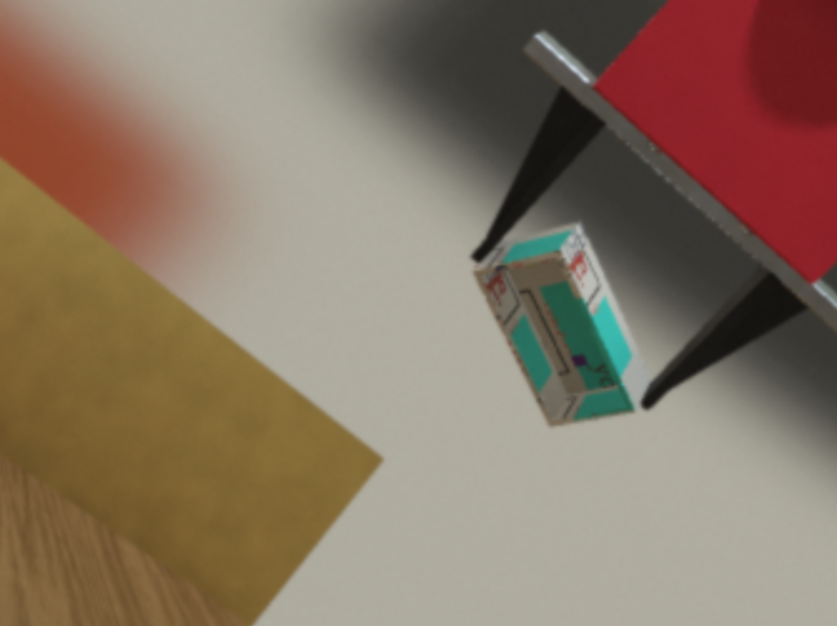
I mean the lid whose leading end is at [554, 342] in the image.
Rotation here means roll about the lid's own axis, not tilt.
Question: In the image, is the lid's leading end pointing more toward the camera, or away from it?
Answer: toward
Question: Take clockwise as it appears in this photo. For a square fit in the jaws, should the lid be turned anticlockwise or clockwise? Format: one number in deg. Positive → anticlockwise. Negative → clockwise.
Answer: 28
